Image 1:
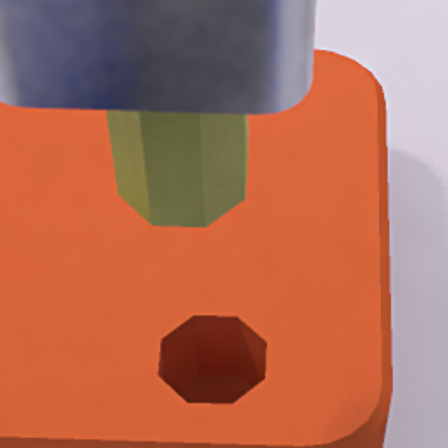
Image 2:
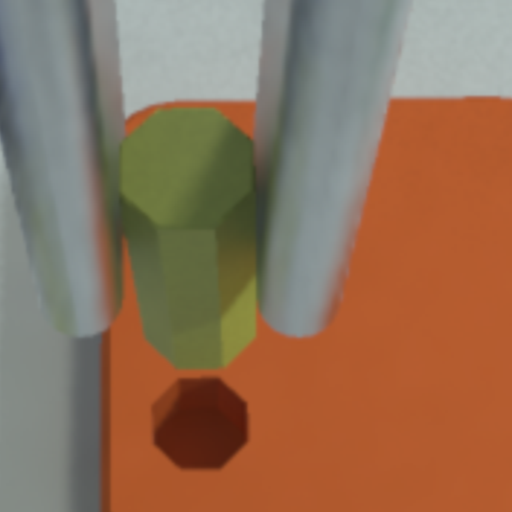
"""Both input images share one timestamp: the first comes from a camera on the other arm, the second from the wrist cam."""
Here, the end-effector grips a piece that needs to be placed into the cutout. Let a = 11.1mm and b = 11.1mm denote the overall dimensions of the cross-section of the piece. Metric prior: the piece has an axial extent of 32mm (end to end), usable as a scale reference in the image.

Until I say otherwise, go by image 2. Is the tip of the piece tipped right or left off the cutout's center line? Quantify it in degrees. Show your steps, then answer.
Tip at (200, 318)
30 mm back along its center line: (187, 176)
If it were straight, that would be at (202, 175)
The difference has a component of 15.4 px left
At about 12.24 px/mm, that's 15.4 / 12.24 = 1.3 mm
Its upper end leans asin(1.3 / 30) = 2° that way, so its tip points right
So: 2° right

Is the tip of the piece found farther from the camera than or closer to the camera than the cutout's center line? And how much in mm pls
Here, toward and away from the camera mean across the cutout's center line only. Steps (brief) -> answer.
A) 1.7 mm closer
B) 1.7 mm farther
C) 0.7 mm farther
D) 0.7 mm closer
Image 2: tip at (200, 318), cutout at (199, 422)
Image 1: tip at (183, 178), cutout at (212, 358)
Let g be the gap along the axis, d the offset away from image 2's camera, and s the offset to the right in image 2
s ≈ -0.2 mm
In image 2 it looks 10.5 mm out along the axis: 0.32 g + 0.95 d = 10.5
In image 1 it looks 15.8 mm out along the axis: 0.57 g + 0.11 d + 0.81 s = 15.8
Solving: g = 27.7 mm, d = 1.7 mm
So: B

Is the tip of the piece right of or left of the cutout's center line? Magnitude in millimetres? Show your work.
Tip at (200, 318), cutout at (199, 422)
Gap along the axis ≈ 27.5 mm
Pushed straight in, it lands at (198, 408)
Its miss has a component of 1.6 px left
Scale that way ≈ 8.48 px/mm
Offset = 1.6 / 8.48 = 0.2 mm
So: 0.2 mm left

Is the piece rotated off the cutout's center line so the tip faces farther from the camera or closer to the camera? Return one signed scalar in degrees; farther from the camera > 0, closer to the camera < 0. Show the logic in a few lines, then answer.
If it were straight, the piece would be seen about 23° from end-on
It's seen about 23° from end-on
Its upper end leans 23 - 23 = 0°
So: 0

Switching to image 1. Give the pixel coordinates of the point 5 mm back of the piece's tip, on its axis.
(181, 139)

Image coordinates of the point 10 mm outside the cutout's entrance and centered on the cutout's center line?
(209, 300)

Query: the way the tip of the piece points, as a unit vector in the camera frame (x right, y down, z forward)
[0.03, 0.47, 0.88]

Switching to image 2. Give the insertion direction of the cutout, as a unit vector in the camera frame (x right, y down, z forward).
[0.00, 0.39, 0.92]

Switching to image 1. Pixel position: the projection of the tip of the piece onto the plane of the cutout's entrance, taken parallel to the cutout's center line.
(196, 359)

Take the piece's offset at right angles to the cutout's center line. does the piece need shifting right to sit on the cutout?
yes
